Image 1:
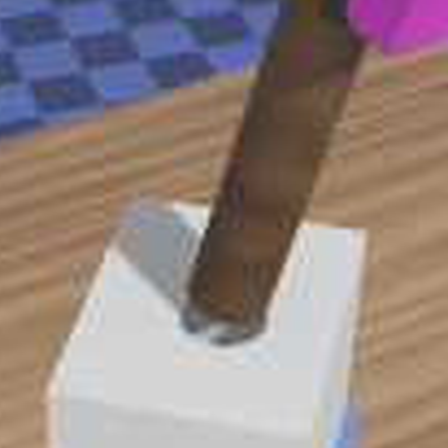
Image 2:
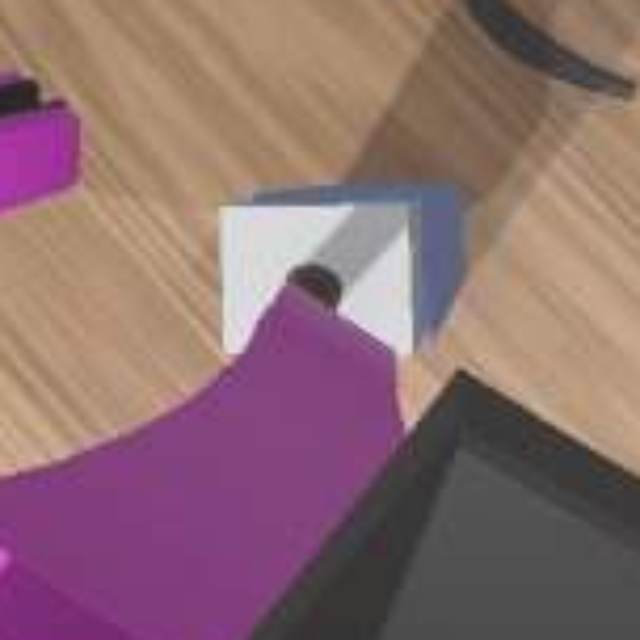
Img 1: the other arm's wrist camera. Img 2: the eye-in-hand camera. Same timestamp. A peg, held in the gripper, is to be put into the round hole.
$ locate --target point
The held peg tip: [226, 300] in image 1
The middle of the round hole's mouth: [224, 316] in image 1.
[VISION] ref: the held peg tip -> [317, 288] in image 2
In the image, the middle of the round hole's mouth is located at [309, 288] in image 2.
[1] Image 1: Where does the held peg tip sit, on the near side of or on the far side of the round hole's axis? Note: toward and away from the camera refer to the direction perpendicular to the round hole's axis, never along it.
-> far side
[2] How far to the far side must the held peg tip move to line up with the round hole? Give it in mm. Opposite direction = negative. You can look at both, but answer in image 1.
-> -1.3
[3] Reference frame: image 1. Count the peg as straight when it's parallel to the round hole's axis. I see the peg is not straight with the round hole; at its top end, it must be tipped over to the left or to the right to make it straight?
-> It must be tipped to the left.
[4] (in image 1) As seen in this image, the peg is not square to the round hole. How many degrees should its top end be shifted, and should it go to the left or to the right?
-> 13 degrees, to the left
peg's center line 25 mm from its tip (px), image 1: [309, 63]
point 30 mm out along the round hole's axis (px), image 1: [238, 11]
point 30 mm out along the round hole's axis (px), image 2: [273, 309]
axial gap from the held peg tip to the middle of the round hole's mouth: 0.8 mm
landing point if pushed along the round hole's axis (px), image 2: [318, 287]
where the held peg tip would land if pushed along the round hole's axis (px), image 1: [225, 307]
